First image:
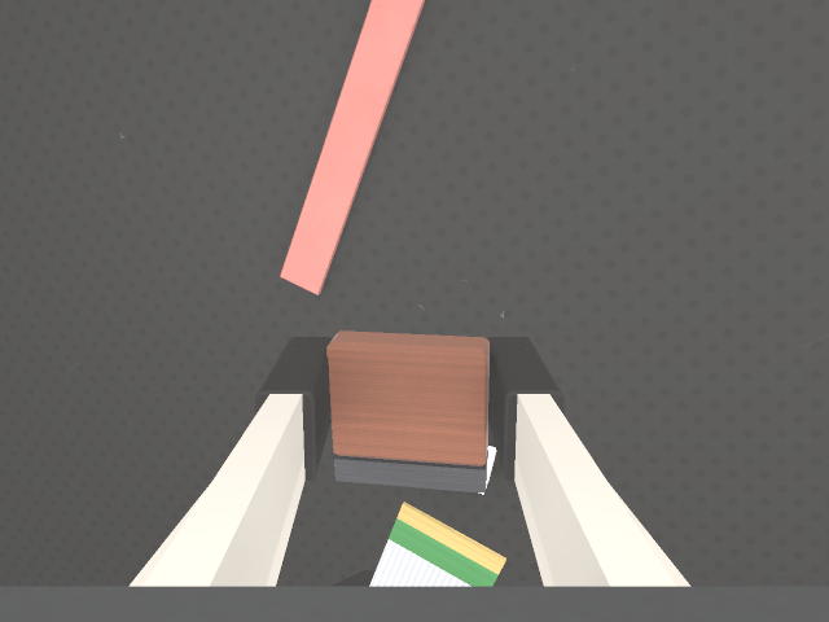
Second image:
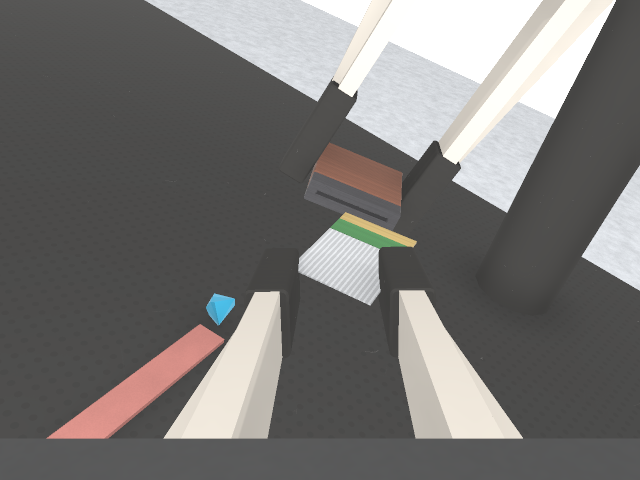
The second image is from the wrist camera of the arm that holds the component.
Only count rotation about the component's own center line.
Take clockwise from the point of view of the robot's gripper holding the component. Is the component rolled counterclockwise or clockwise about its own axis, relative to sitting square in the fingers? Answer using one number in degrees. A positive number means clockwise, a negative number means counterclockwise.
11
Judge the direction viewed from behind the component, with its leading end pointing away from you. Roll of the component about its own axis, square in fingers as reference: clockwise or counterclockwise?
Clockwise
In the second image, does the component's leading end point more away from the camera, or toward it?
Away
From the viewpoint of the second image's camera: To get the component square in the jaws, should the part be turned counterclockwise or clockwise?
Counterclockwise
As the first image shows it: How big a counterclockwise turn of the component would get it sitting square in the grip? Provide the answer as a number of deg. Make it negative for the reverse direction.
-11
